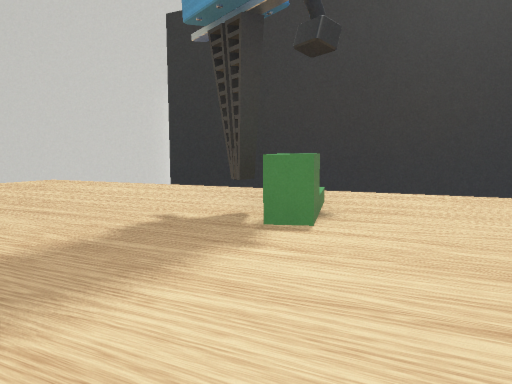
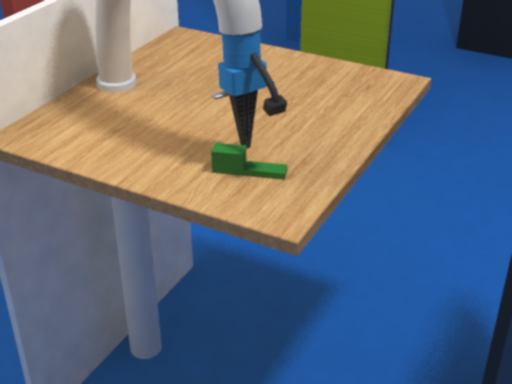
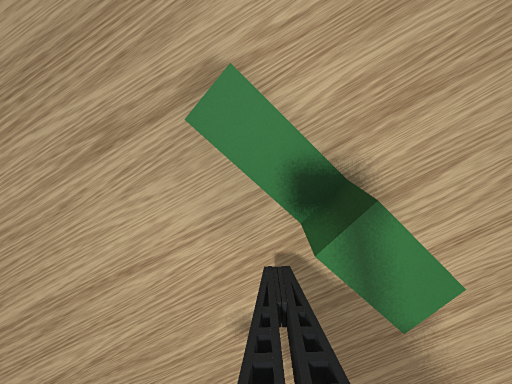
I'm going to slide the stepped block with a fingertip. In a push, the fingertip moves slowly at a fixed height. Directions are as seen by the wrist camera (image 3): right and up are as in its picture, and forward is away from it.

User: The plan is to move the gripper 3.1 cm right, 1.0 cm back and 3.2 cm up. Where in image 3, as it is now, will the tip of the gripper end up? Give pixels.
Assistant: (343, 216)

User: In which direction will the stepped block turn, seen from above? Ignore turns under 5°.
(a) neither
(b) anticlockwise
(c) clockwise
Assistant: c

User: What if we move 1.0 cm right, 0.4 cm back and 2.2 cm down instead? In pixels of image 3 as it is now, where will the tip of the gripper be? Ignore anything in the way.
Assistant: (296, 324)

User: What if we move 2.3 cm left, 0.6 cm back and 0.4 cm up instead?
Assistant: (230, 272)

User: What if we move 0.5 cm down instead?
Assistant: (276, 286)
